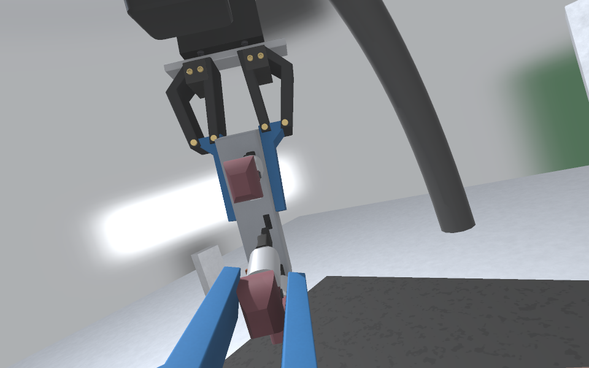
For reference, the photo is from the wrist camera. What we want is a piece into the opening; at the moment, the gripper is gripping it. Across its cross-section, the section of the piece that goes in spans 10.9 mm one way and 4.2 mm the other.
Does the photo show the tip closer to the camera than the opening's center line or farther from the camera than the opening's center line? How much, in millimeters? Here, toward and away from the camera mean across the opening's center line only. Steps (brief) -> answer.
Tip at (267, 235), opening at (267, 222)
Gap along the axis ≈ 26.2 mm
Pushed straight in, it lands at (269, 220)
Its miss has a component of 1.3 px closer to the camera
Scale that way ≈ 1.35 px/mm
Offset = 1.3 / 1.35 = 1.0 mm
So: 1.0 mm closer

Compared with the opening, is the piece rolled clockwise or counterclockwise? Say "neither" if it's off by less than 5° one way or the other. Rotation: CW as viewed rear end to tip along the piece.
neither

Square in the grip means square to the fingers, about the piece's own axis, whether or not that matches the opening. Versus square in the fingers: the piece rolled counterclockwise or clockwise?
Counterclockwise
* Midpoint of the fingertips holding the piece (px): (262, 295)
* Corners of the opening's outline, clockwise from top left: (262, 215), (269, 213), (272, 228), (266, 230)
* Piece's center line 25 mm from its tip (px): (265, 253)
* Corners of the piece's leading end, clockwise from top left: (261, 228), (268, 226), (272, 242), (266, 243)
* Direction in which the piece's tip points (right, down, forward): [-0.06, -0.23, 0.97]
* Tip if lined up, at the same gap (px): (265, 236)
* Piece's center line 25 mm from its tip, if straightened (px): (264, 253)
